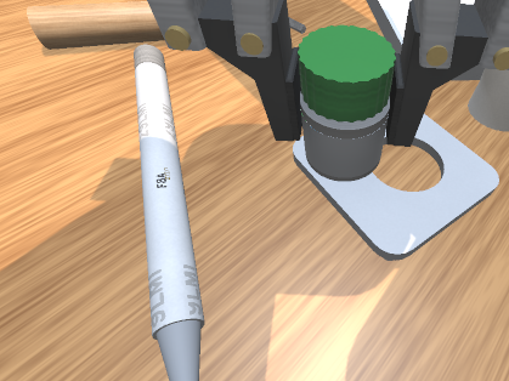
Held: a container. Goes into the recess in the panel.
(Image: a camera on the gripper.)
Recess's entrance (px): (406, 161)
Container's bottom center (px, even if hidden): (343, 155)
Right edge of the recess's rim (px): (444, 169)
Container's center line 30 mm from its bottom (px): (346, 80)
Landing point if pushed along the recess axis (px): (343, 159)
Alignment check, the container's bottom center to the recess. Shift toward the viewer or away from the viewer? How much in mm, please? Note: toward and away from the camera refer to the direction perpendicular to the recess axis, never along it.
Away, 4.9 mm
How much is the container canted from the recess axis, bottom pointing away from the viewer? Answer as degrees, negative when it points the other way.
4
